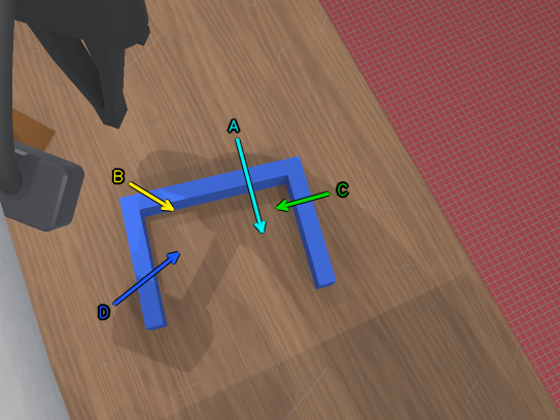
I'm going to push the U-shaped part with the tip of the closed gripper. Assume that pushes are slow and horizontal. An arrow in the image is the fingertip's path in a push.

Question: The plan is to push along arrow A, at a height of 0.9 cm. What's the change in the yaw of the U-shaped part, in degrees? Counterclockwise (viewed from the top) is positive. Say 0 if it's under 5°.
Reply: -28
